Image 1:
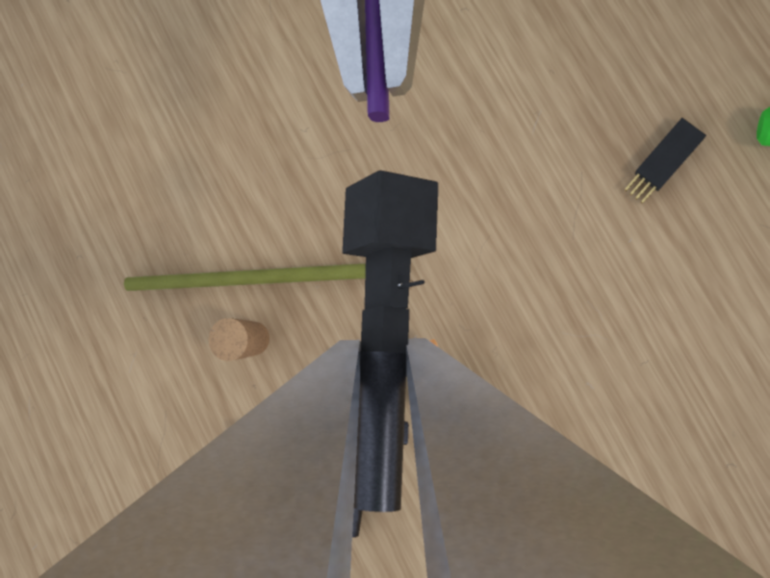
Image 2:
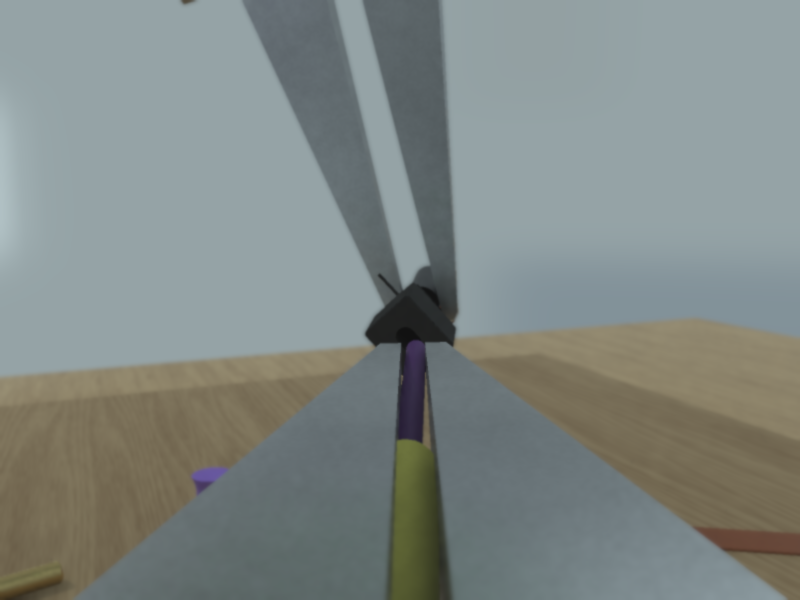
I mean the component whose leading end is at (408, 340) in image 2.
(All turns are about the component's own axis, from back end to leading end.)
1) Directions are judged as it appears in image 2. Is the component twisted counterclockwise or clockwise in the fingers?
counterclockwise

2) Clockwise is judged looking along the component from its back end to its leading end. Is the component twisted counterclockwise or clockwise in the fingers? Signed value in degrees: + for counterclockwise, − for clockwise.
-28

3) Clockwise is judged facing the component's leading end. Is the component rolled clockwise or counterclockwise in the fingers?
counterclockwise

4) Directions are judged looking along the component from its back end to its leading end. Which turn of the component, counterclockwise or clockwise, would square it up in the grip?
counterclockwise
